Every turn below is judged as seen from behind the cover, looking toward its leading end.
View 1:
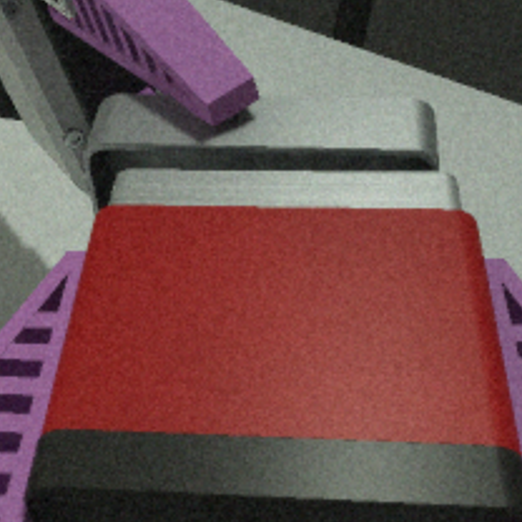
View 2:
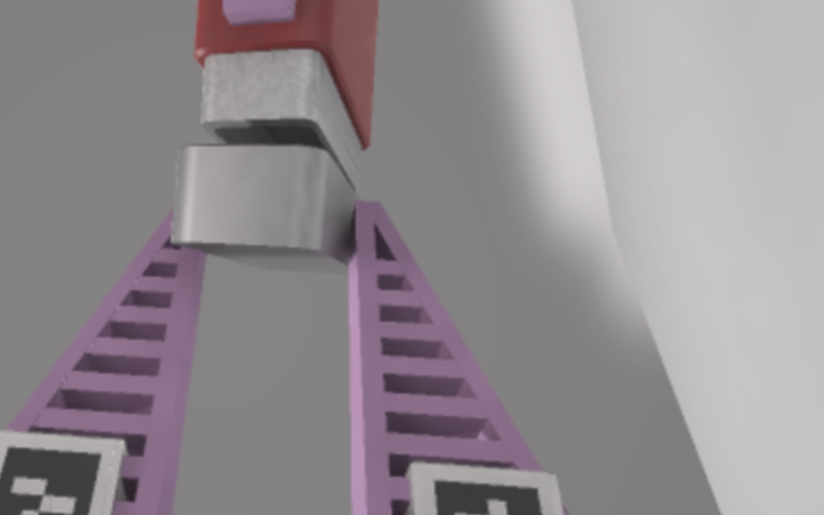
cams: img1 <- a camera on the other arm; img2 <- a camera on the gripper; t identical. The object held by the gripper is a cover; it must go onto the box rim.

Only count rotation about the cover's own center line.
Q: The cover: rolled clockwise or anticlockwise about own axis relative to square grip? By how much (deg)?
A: 13° anticlockwise
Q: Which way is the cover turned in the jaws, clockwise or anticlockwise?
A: Anticlockwise
